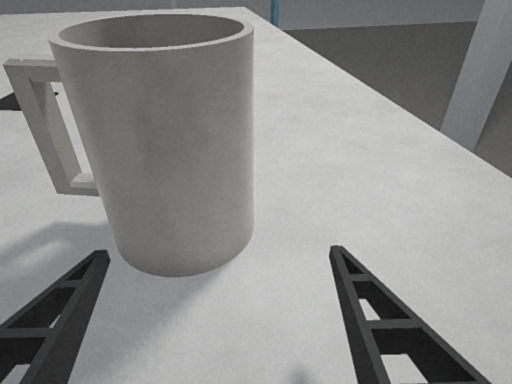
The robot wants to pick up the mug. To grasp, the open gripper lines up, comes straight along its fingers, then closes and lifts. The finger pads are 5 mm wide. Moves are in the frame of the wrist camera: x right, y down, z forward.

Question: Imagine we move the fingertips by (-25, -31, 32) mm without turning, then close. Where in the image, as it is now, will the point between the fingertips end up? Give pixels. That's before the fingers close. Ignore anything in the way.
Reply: (171, 168)

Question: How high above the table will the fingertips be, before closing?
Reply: 45 mm

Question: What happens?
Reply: It's held firmly, and lifts cleanly.

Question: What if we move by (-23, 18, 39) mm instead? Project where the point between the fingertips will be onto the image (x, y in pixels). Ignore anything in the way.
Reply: (178, 277)

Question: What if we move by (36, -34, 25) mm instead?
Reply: (313, 159)

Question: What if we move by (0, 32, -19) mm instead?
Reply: (212, 378)

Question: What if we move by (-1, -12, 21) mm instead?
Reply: (223, 214)

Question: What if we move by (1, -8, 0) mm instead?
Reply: (222, 230)
